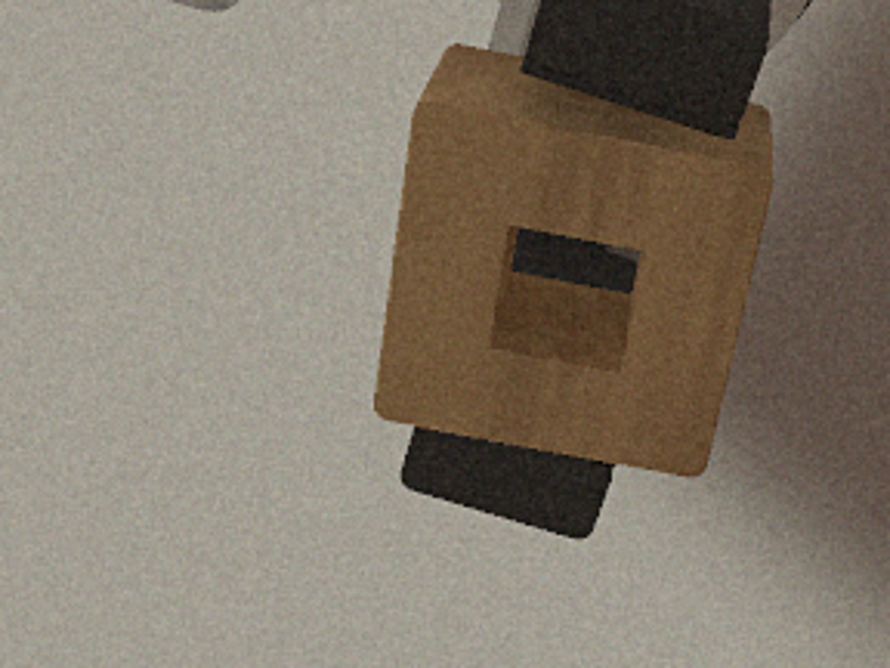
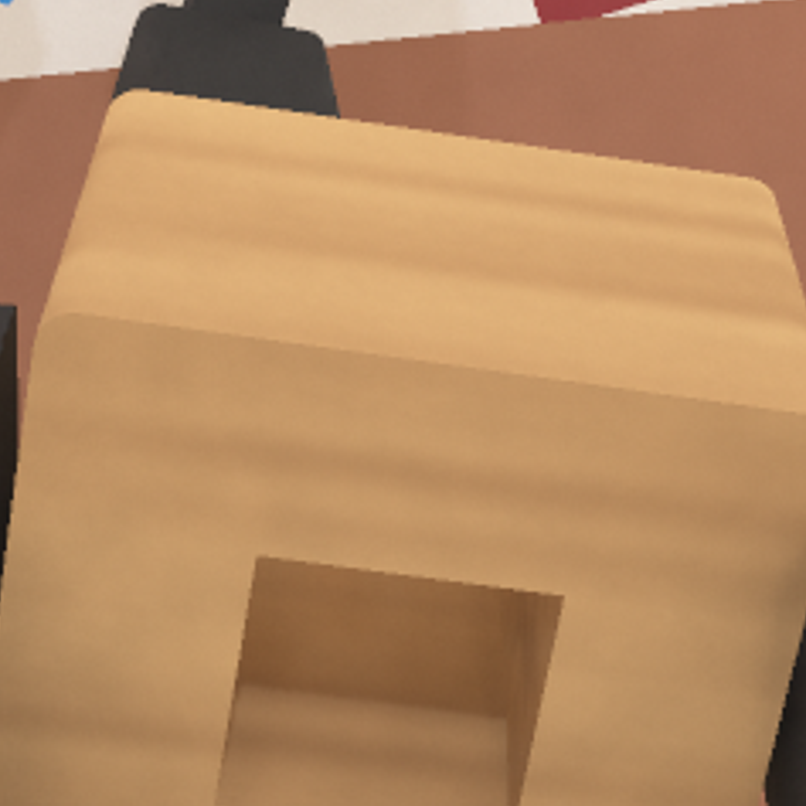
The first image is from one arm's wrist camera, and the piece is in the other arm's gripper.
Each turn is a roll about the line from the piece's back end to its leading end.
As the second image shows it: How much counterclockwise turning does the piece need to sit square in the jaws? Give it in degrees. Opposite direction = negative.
7

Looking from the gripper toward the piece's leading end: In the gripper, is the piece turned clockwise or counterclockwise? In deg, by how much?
Clockwise, 7°

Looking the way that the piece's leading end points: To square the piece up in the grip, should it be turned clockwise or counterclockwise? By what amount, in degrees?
Counterclockwise, 7°
